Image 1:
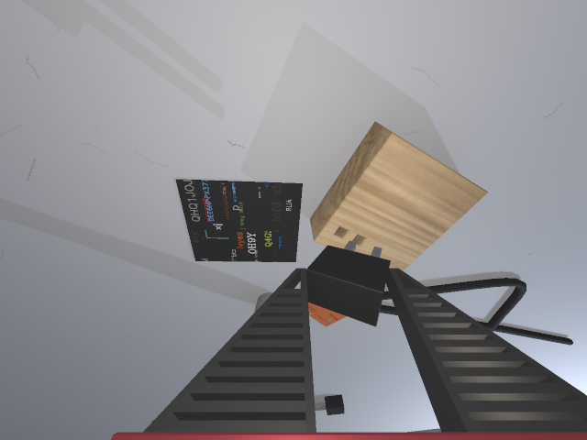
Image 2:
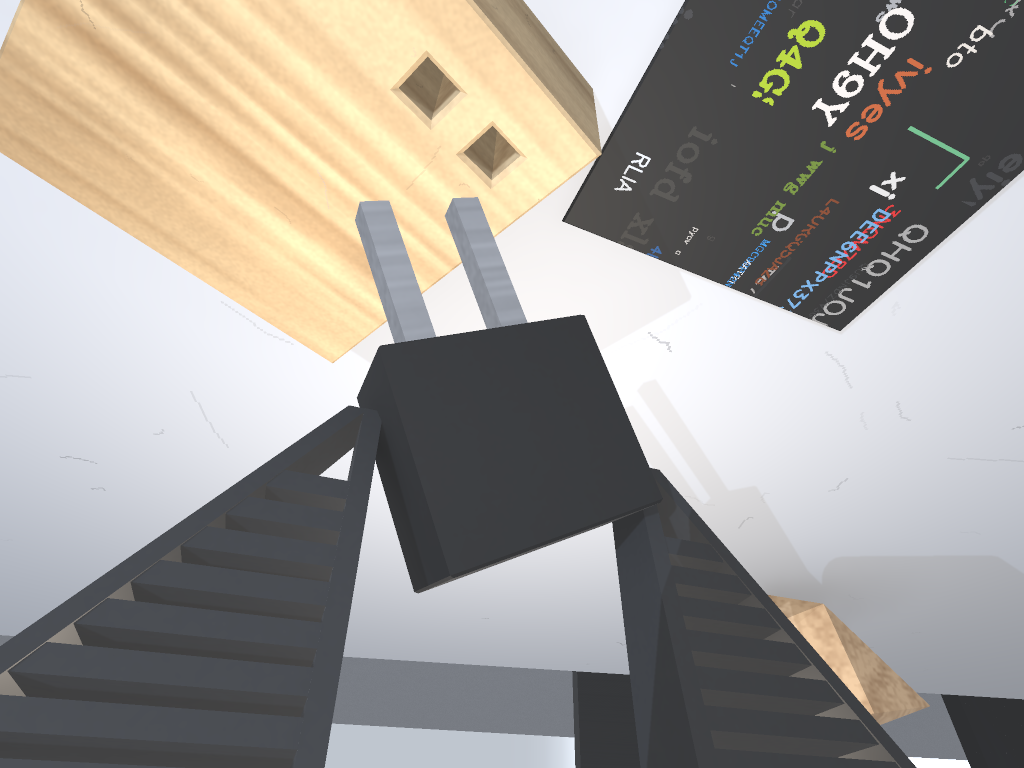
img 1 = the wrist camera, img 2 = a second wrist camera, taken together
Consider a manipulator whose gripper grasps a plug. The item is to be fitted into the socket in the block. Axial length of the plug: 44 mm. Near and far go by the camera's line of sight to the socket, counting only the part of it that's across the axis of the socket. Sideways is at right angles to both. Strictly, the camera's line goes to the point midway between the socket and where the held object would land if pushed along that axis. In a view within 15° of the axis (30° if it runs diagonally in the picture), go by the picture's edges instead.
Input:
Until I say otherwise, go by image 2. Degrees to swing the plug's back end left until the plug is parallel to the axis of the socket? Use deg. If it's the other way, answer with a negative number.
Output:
+28

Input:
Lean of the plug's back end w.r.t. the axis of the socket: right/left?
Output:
right

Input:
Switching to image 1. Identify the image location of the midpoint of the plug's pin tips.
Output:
[364, 247]

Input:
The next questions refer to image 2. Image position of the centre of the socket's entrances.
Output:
[461, 125]

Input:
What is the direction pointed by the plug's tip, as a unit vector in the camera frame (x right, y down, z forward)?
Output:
[-0.34, -0.90, 0.27]

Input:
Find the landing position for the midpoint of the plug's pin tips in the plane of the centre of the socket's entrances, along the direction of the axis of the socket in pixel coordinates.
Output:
[432, 151]

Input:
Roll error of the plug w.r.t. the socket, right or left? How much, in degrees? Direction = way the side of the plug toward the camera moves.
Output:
left, 28°

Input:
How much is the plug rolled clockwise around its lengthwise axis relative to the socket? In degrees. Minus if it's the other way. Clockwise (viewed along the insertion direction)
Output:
-28

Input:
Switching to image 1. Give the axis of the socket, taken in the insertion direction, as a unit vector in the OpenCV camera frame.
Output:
[-0.04, -0.56, 0.83]

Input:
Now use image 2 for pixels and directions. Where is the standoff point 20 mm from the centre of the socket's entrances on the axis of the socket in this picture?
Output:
[446, 204]

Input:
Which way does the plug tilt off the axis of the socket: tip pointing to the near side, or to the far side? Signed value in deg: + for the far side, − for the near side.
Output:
-18

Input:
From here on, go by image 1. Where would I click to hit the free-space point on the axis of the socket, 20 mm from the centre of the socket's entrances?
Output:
[360, 262]

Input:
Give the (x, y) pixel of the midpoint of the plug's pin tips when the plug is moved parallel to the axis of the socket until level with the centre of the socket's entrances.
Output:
[356, 229]

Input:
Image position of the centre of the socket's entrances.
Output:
[350, 236]

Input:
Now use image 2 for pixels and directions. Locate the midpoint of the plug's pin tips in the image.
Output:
[418, 208]

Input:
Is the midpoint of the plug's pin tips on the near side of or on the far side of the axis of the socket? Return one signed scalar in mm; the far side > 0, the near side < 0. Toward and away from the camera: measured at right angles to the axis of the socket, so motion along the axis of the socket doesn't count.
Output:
+4.9

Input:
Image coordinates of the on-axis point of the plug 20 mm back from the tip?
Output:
[468, 348]

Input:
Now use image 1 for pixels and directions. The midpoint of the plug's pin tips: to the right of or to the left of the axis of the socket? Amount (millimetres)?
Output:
right, 4.7 mm

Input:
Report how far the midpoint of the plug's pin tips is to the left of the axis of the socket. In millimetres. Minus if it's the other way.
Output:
-4.7
